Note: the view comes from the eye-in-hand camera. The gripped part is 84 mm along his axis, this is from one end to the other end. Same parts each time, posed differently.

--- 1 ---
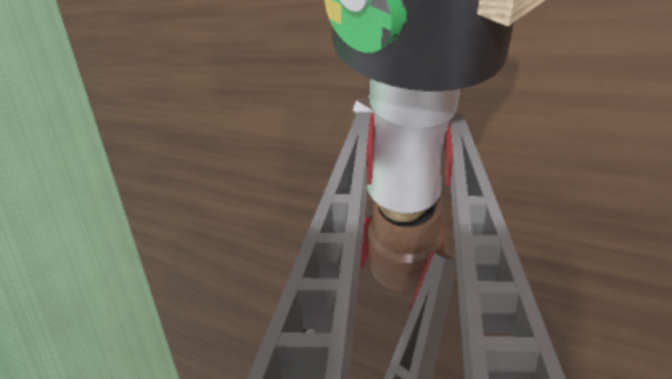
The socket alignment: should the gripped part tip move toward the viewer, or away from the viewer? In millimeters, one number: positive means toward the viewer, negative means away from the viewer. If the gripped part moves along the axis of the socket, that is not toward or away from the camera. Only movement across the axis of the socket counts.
-1.2
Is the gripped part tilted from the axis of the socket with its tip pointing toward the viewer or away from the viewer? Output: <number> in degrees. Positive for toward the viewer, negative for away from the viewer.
0

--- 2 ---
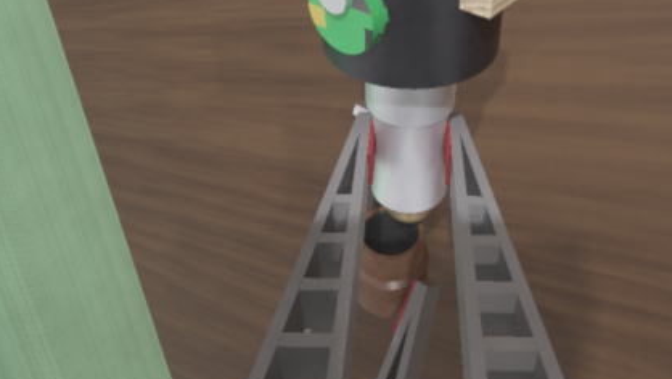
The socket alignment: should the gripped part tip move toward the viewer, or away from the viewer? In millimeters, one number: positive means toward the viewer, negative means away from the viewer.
-0.1
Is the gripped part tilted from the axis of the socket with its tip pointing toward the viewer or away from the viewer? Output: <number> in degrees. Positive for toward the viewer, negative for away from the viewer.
0

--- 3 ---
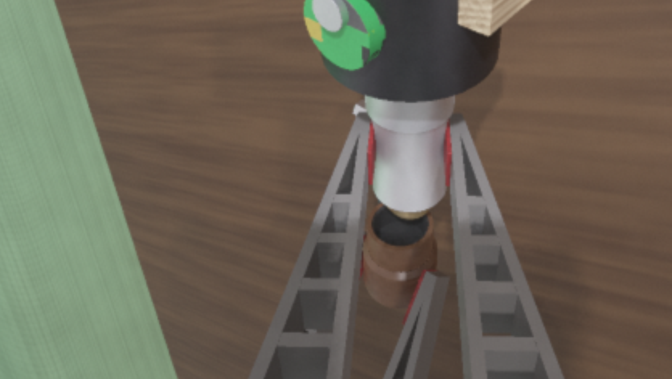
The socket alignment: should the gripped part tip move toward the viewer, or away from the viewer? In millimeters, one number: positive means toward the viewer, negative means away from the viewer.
-0.6
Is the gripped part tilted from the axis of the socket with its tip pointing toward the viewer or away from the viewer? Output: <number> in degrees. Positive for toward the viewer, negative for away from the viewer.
-4

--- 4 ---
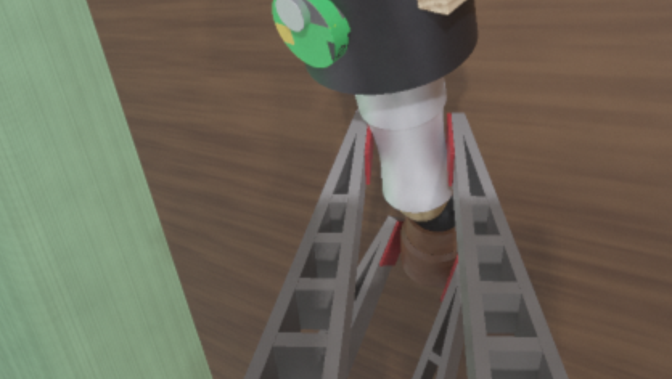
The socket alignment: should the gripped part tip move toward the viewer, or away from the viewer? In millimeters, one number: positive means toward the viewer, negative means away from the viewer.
-13.4
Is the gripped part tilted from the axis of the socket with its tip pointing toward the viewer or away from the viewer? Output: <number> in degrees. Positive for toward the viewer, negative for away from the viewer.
0

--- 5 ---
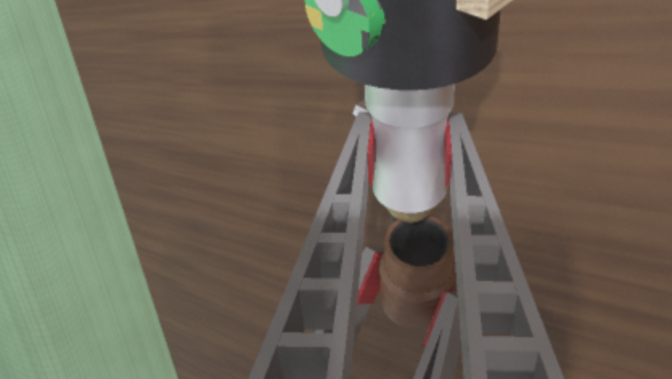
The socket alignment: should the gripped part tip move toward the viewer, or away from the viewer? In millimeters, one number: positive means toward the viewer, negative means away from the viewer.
4.7
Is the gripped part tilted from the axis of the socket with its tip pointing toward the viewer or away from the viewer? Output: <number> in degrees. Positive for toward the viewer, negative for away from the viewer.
0

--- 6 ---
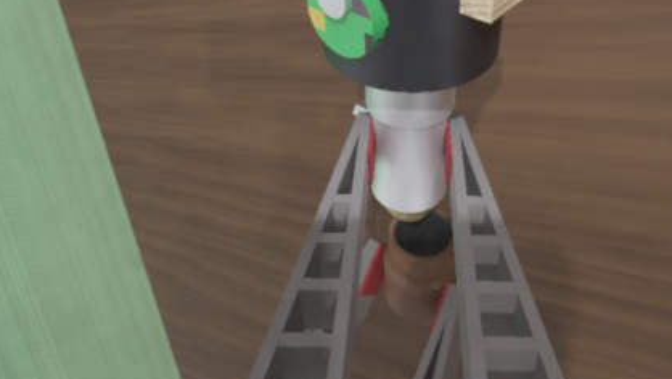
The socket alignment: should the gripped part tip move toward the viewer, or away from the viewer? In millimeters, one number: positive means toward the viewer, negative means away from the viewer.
3.6
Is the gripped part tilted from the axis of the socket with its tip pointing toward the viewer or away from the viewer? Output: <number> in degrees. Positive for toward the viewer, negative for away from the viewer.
-1

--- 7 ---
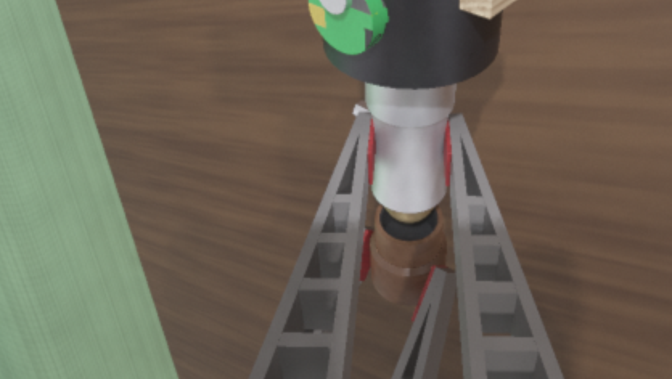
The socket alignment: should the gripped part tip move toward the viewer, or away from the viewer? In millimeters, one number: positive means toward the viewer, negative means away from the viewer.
0.0
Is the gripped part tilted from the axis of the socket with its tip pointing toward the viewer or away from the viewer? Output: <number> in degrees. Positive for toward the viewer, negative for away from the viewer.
0

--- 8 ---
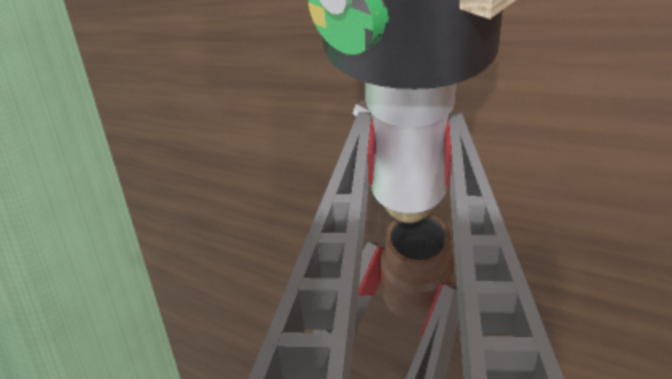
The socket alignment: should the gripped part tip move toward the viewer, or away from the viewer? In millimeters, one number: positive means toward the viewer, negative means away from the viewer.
-3.4
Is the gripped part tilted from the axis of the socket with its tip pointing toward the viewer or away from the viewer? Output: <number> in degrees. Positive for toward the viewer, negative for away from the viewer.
0
